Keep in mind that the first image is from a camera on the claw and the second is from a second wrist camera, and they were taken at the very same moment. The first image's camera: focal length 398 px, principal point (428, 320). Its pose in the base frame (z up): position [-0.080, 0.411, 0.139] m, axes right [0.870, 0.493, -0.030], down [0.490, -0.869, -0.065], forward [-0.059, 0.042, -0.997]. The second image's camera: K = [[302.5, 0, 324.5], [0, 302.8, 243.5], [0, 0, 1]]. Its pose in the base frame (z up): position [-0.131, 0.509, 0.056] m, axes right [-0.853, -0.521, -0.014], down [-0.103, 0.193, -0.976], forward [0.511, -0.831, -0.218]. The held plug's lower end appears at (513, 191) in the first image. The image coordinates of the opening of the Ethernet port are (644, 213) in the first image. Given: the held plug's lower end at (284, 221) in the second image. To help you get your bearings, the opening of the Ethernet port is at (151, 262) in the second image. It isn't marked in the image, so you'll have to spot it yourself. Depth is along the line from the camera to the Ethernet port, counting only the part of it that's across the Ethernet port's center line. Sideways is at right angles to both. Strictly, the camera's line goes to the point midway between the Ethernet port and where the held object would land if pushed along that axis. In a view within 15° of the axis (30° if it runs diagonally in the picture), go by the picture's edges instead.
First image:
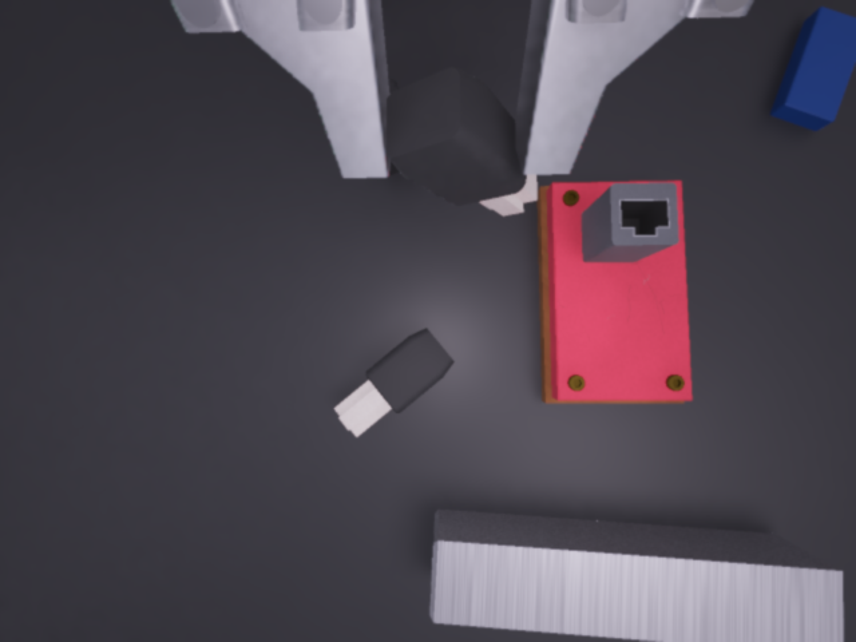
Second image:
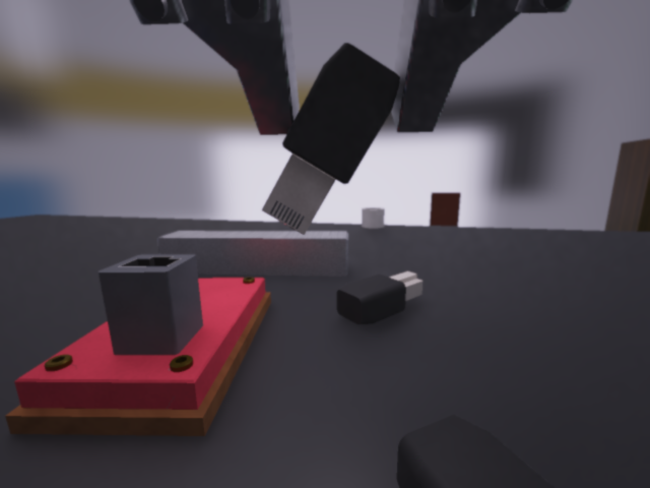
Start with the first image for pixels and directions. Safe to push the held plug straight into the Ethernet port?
Not yet. Tilt the held plug's rear end 31 degrees to the right, pivoting on its tip. Shift the held plug 36.2 mm to the right and 2.1 mm toward the bottom of the picture. Then slide it straight in.
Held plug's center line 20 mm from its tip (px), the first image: (475, 160)
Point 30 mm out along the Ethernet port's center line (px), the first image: (726, 160)
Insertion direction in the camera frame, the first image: [0.03, 0.07, 1.00]
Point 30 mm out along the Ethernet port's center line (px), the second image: (134, 143)
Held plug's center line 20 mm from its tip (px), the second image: (325, 148)
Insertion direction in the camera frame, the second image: [0.01, 0.98, 0.22]
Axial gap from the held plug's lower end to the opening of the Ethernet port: 10.9 mm
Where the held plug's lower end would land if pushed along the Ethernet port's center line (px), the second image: (286, 264)
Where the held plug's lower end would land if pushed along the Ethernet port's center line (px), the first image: (505, 207)

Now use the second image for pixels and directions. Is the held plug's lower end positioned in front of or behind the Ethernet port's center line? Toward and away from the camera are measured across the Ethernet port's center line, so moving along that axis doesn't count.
In front

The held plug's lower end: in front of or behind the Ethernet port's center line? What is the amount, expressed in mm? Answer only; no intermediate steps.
15.7 mm in front

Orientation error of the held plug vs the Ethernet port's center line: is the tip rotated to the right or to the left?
Left

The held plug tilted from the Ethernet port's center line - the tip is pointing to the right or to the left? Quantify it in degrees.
29 degrees left
